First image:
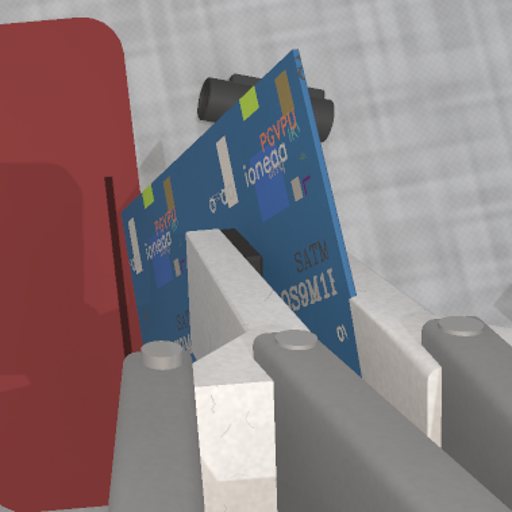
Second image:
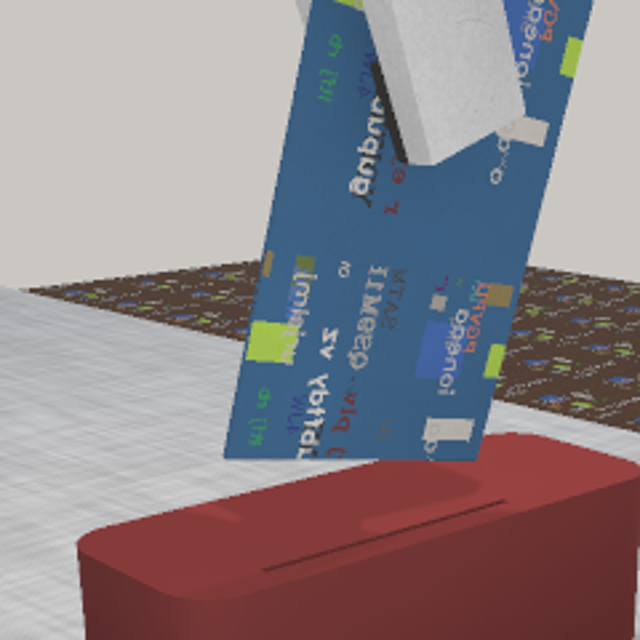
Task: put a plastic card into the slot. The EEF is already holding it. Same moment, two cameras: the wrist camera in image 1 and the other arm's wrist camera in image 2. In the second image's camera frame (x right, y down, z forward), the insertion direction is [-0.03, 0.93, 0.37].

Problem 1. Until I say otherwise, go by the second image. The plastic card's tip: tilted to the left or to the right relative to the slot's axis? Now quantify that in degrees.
Left, 13°
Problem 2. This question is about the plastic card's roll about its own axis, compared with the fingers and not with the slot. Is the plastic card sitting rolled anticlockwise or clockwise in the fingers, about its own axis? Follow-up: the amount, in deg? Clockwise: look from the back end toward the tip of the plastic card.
Anticlockwise, 1°
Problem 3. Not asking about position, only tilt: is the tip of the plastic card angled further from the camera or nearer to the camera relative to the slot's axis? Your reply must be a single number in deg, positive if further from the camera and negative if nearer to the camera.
-2
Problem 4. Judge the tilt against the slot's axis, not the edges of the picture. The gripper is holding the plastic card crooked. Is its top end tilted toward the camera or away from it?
away
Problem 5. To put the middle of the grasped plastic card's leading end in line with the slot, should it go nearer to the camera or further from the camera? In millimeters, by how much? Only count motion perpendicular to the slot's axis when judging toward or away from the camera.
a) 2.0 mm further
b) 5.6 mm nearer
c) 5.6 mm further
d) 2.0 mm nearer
c
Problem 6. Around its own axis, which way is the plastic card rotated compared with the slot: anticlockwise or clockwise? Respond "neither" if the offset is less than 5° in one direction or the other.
neither
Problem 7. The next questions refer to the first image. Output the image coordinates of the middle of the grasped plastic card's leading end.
(143, 336)
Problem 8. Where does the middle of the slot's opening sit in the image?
(122, 298)
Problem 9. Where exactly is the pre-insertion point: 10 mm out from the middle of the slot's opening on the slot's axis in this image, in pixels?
(130, 298)
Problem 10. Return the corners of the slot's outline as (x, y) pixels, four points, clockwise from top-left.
(105, 180), (112, 179), (139, 419), (132, 420)
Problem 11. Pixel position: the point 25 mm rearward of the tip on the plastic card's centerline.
(183, 315)
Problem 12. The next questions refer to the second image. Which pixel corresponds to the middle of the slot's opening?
(394, 532)
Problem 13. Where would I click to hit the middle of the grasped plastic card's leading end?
(360, 459)
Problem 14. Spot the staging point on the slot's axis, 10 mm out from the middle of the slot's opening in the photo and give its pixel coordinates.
(393, 476)
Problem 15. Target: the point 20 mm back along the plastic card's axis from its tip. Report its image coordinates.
(387, 341)
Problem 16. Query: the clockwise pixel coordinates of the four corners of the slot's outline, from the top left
(263, 567), (500, 499), (506, 501), (269, 570)
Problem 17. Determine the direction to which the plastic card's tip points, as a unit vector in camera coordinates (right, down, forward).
[-0.25, 0.92, 0.30]
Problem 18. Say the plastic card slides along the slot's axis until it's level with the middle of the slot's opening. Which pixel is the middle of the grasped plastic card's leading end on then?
(362, 543)
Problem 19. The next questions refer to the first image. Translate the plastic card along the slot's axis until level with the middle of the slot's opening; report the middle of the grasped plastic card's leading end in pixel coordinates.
(129, 332)
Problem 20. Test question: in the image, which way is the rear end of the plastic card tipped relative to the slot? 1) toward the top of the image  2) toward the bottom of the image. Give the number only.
1
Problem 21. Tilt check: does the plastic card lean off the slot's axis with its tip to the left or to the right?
Left
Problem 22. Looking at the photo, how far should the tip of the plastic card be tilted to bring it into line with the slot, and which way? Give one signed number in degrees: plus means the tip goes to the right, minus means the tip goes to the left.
6°
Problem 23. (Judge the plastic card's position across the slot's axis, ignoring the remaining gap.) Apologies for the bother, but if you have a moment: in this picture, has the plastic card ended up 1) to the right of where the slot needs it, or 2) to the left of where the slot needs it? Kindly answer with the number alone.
1
